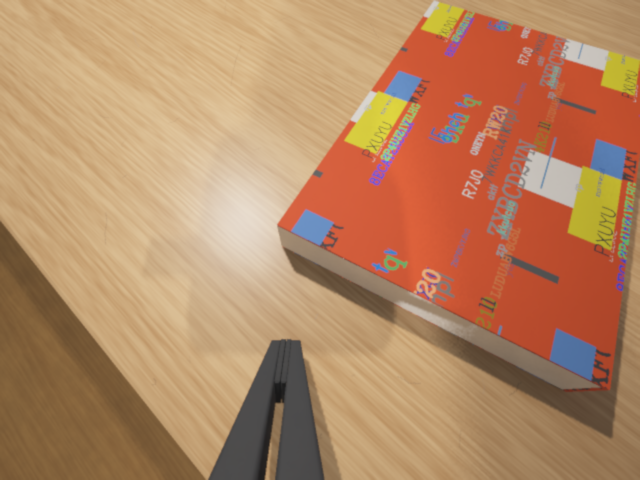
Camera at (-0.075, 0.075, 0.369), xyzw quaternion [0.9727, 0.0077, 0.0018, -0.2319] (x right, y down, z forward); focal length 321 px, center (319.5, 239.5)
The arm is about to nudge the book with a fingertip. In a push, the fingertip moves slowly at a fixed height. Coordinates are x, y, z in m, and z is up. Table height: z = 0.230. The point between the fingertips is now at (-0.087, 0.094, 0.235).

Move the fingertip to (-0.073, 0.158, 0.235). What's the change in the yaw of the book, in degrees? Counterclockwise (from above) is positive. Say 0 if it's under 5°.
-9

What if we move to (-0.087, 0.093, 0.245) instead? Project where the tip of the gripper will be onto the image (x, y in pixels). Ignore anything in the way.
(283, 345)

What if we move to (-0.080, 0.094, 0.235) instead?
(303, 348)

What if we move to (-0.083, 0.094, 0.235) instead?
(297, 348)
